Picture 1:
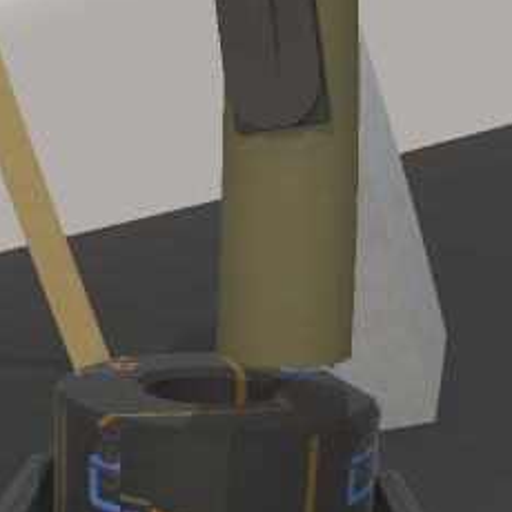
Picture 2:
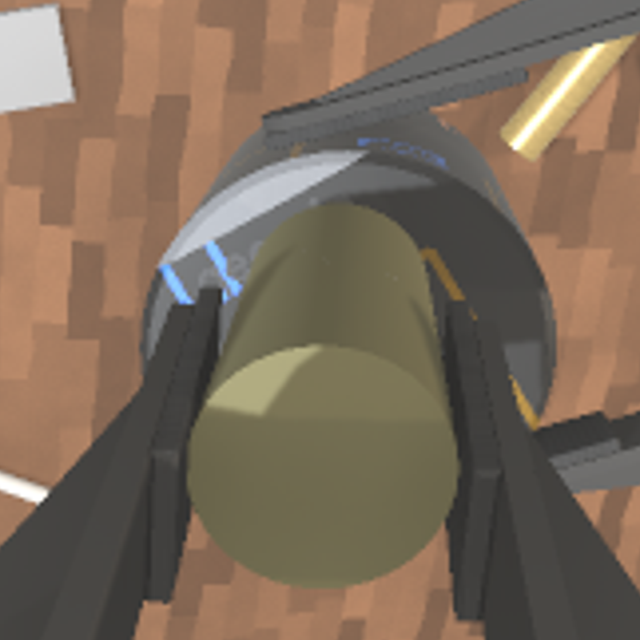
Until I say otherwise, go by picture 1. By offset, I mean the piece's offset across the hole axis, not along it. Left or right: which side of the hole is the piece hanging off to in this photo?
right
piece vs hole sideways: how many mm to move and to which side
11.8 mm, left
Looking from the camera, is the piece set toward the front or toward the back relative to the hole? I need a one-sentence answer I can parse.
It is set toward the front.
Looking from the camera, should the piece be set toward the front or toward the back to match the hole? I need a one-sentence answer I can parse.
It should be set toward the back.
